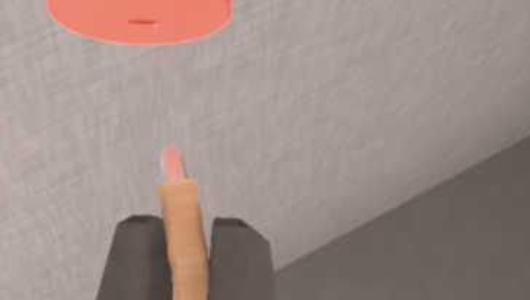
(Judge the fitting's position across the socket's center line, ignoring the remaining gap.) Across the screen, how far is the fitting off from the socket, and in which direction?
5.5 mm to the right
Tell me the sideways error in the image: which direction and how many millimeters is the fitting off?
Right, 5.5 mm
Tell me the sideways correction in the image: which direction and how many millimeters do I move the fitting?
Left, 5.5 mm
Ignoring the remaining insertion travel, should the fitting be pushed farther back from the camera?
No.
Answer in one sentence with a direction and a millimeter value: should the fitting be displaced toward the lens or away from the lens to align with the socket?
It should be displaced 34.5 mm toward the lens.
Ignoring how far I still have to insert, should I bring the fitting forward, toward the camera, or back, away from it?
I should bring it forward.
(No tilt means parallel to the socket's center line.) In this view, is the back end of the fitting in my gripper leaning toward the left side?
No
